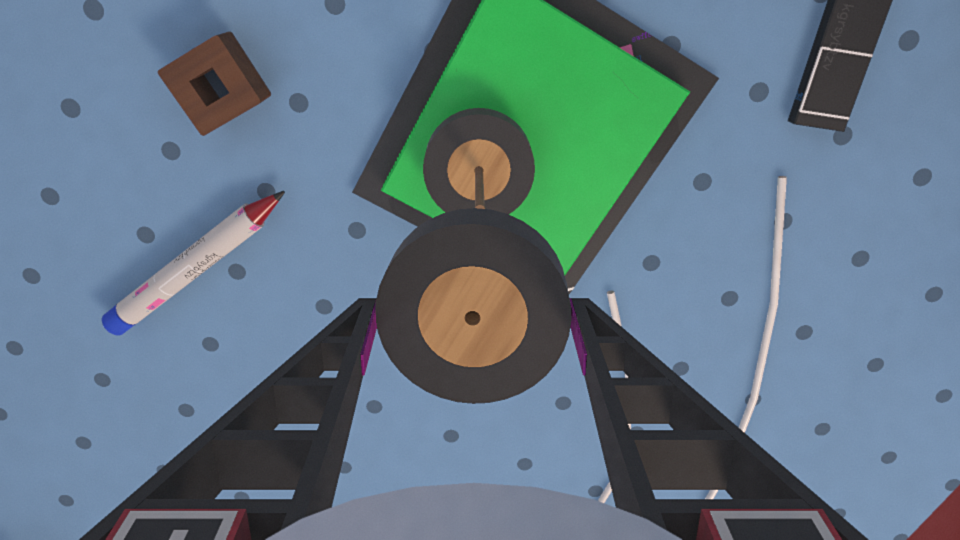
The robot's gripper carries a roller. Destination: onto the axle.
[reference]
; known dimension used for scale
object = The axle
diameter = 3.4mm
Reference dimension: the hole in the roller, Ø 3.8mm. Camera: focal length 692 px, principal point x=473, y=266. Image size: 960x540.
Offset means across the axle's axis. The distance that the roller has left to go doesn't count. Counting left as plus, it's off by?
1.6 mm
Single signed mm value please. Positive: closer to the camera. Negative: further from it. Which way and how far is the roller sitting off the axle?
1.7
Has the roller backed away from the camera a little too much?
No
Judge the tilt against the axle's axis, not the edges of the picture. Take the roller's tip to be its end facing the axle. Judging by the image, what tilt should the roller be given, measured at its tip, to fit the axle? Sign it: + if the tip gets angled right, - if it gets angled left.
-3°
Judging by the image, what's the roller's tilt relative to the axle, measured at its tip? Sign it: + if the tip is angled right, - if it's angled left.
3°
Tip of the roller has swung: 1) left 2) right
2
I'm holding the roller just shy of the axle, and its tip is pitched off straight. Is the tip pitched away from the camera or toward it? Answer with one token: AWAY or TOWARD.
AWAY
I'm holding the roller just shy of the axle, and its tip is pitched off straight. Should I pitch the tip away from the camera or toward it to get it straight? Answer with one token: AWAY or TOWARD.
TOWARD
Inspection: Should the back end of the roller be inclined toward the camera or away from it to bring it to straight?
The back end should be inclined 4° away from the camera.
